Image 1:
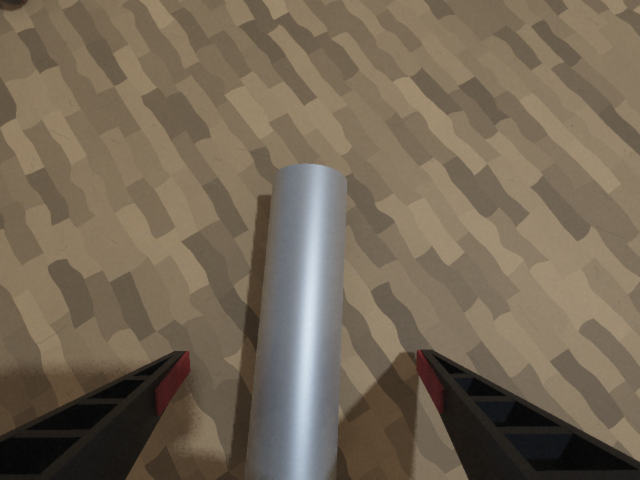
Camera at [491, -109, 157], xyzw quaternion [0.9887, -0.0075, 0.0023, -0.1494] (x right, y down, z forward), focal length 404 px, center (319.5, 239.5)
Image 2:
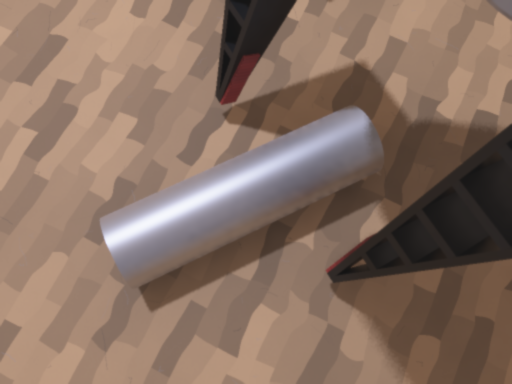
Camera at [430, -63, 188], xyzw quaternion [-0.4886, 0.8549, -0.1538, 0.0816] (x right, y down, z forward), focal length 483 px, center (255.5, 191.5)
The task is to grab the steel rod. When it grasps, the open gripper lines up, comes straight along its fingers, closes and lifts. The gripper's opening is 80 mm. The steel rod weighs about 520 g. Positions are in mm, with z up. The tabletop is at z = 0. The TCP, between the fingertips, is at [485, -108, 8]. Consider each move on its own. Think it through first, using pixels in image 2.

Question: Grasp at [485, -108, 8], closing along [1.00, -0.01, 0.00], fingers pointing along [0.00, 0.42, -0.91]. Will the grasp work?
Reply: Open fingertips: [228, 103] and [332, 266]
Their height above the table: 8 mm
Way in: clear.
The fingers overlap it by 24 mm from their tips.
Width at the pads: 28 mm
Once gripped, the pads press on it head-on.
Weight: about 520 g
Center of mass: [246, 193]
The pads can hold that.
Answer: Yes

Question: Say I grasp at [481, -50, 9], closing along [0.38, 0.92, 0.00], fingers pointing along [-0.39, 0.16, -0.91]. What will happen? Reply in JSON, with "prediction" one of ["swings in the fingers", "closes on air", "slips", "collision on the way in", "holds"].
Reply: Open fingertips: [42, 275] and [256, 247]
Their height above the table: 9 mm
Way in: a finger hits the steel rod at [253, 201].
Answer: {"prediction": "collision on the way in"}

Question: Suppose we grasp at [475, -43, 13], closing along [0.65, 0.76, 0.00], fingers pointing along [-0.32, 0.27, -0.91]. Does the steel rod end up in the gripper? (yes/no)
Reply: Open fingertips: [32, 264] and [248, 302]
Their height above the table: 13 mm
Way in: clear.
The fingers overlap it by 19 mm from their tips.
They meet a corner or a slope.
That's too steep for friction to hold.
Answer: no
